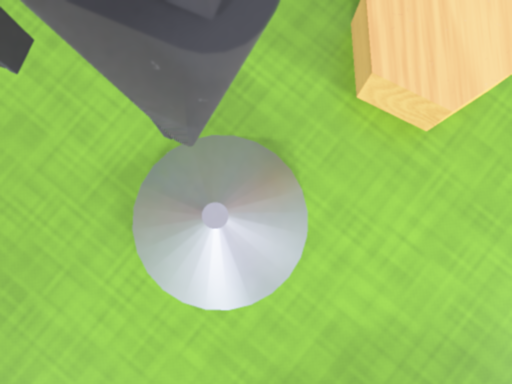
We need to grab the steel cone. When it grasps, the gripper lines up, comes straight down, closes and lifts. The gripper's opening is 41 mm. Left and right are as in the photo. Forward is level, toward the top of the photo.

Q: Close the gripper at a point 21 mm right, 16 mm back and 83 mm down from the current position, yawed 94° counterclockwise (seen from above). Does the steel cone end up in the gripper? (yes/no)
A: no
